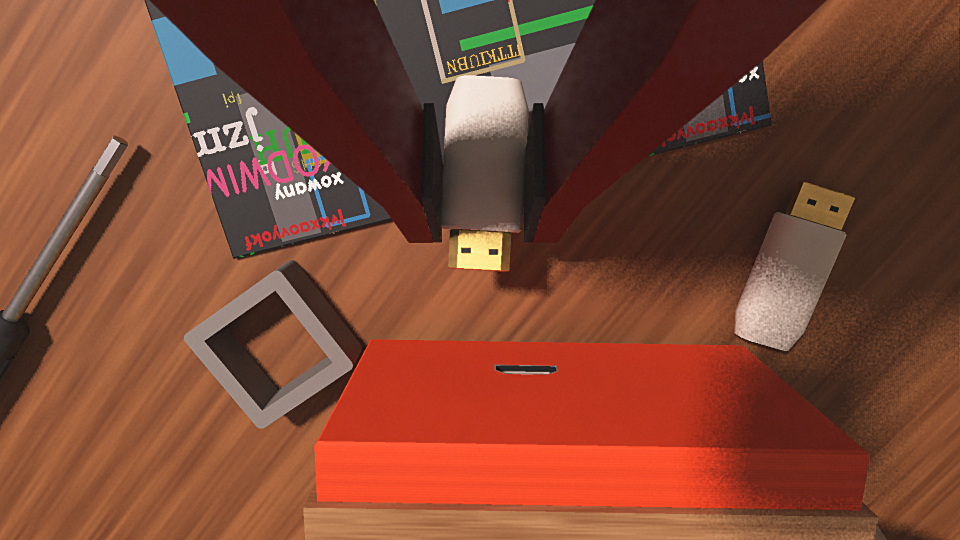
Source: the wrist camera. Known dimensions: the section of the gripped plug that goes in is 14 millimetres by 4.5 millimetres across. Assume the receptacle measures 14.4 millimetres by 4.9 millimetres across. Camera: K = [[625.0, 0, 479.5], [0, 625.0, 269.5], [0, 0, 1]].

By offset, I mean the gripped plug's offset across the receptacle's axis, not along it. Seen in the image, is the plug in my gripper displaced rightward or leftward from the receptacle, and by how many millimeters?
Leftward, 11.7 mm
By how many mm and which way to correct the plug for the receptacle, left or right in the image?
11.7 mm right
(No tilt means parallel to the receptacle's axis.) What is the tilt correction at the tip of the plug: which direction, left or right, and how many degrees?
Right, 2°
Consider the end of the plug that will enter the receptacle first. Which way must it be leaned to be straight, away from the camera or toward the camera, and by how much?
Away from the camera, 12°
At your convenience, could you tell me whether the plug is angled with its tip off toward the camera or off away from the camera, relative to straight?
Toward
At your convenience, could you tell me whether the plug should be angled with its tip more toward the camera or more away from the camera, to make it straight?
Away
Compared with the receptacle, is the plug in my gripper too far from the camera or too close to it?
It's too close to the camera.
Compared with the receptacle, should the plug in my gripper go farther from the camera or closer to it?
It should go farther from the camera.
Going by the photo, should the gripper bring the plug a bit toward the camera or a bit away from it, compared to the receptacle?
A bit away from the camera, 1.1 mm.
